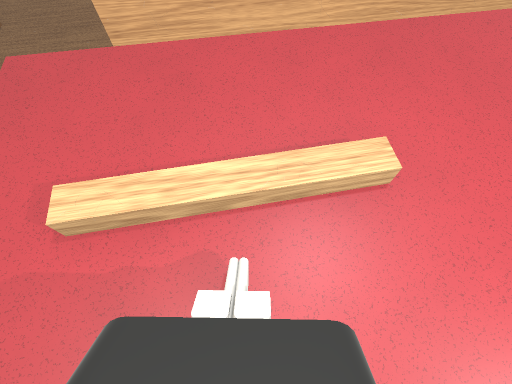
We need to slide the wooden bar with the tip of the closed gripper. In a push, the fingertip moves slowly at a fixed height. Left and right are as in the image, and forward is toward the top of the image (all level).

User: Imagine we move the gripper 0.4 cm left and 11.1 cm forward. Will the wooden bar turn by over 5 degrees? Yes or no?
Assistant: Yes

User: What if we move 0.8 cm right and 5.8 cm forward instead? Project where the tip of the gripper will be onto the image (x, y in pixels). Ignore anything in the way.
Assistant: [253, 187]

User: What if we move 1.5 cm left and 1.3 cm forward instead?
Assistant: [215, 249]
